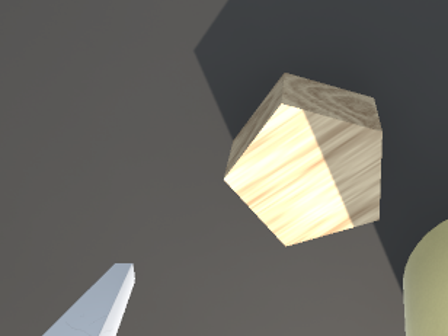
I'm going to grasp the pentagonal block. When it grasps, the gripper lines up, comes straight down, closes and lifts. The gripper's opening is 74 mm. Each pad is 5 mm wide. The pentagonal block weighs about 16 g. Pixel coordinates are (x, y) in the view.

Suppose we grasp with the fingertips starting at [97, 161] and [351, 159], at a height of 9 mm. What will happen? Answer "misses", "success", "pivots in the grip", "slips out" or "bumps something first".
bumps something first
